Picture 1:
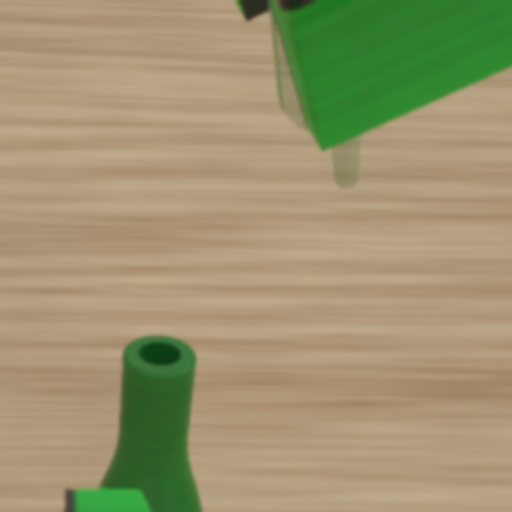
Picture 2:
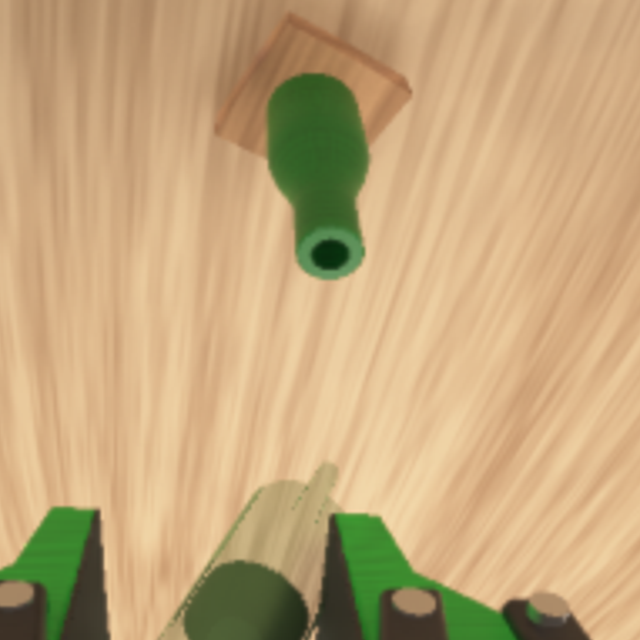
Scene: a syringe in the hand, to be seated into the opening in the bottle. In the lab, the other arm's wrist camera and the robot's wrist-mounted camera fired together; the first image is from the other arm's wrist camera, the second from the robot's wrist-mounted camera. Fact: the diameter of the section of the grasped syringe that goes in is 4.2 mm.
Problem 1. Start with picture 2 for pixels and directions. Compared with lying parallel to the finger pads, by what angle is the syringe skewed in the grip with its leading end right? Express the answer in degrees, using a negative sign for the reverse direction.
+22

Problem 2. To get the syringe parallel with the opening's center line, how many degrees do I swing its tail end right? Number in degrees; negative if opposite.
+18

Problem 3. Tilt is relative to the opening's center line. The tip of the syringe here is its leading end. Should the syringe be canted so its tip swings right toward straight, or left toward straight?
Left

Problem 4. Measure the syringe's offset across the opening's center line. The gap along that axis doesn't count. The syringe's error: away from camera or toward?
Away from the camera.

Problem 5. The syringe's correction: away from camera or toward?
Toward the camera.

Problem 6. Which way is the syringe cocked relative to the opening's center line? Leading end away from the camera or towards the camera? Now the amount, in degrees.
22° away

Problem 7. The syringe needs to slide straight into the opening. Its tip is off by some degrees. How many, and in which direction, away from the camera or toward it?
22 degrees, away from the camera.

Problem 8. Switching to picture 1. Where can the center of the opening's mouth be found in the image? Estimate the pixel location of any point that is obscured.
x=159, y=353

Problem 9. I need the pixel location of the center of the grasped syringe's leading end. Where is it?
x=347, y=178

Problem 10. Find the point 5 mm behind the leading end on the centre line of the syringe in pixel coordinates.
x=346, y=152

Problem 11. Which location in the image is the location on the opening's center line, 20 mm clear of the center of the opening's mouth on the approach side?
x=170, y=226

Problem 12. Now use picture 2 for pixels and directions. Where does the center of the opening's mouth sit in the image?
x=330, y=254

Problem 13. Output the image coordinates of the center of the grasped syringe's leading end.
x=329, y=470

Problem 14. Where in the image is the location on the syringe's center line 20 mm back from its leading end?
x=290, y=540

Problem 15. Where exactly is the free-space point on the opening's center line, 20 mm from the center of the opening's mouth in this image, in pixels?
x=339, y=335

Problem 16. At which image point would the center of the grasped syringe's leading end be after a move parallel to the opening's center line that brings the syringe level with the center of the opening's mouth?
x=320, y=361

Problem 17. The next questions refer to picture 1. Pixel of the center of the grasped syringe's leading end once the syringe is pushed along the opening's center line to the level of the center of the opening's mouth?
x=315, y=343

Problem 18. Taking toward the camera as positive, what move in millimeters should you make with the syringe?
8 mm

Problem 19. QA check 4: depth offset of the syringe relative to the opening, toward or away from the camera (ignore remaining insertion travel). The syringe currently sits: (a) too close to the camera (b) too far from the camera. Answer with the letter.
b
